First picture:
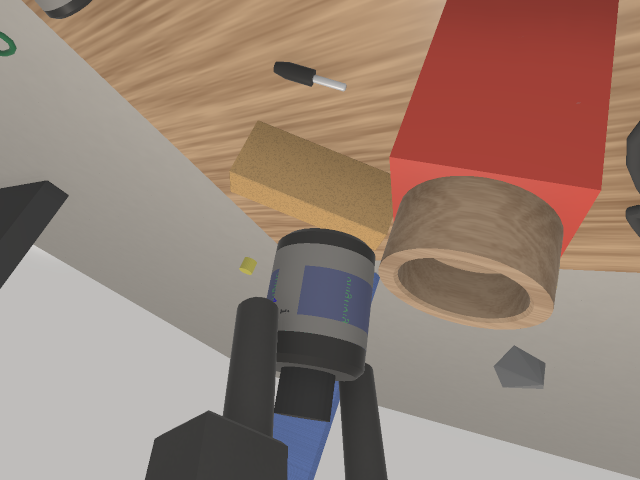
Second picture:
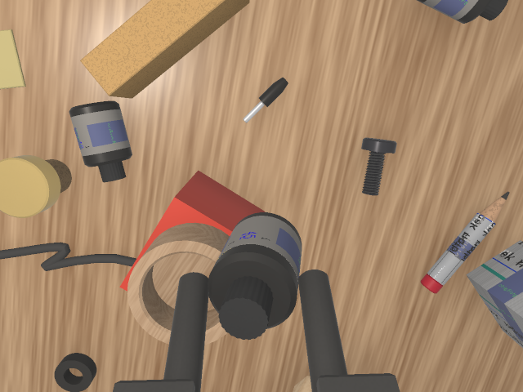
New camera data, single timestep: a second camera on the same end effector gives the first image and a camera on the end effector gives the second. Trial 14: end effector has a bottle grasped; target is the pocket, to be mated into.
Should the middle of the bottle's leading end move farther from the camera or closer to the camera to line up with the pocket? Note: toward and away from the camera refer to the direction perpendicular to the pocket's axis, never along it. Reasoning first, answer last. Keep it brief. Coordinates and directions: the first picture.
The first picture: leading end at [327, 247], pocket at [459, 293]
The second picture: leading end at [266, 243], pocket at [186, 295]
Let g be the gap along the axis, d the offset away from the first picture's camera, and s the offset to the right in the first picture
s ≈ -43.9 mm
In the first picture it looks -3.9 mm out along the axis: 0.91 g + 0.41 d + 0.07 s = -3.9
In the second picture it looks 25.2 mm across the axis (right is positive): -0.92 d - 0.38 s = 25.2
Solving: g = 3.3 mm, d = -9.3 mm
Answer: Farther
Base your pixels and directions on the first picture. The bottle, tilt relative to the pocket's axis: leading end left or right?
Left
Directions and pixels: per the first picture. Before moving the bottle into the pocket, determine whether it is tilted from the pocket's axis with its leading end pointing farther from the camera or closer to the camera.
Closer
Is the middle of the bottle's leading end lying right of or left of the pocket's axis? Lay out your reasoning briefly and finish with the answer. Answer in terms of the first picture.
Leading end at [327, 247], pocket at [459, 293]
Gap along the axis ≈ 3.0 mm
Pushed straight in, it lands at [330, 239]
Its miss has a component of 139.3 px left
Scale that way ≈ 3.18 px/mm
Offset = 139.3 / 3.18 = 43.8 mm
Answer: Left
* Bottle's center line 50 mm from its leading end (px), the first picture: [301, 414]
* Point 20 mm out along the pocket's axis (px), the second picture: [177, 320]
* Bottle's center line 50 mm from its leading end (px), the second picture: [243, 317]
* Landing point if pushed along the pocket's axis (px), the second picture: [266, 241]
